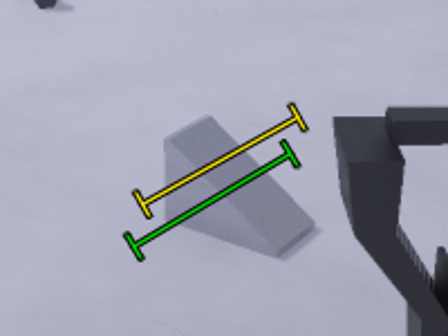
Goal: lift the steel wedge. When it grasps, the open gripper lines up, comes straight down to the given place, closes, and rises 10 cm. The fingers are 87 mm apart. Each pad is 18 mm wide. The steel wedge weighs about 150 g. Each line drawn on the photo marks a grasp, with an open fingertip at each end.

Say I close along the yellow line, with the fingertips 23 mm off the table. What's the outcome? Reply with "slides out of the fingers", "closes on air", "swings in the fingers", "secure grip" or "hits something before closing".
secure grip
